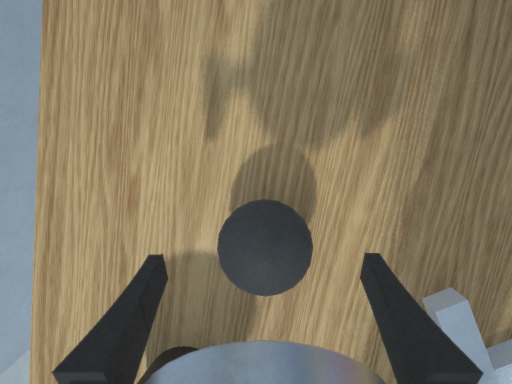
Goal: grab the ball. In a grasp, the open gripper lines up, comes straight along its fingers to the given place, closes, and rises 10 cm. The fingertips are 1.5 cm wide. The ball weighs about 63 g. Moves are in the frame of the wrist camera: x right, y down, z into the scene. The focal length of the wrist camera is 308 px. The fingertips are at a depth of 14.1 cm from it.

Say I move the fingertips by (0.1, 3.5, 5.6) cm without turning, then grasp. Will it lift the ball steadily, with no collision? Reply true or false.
false
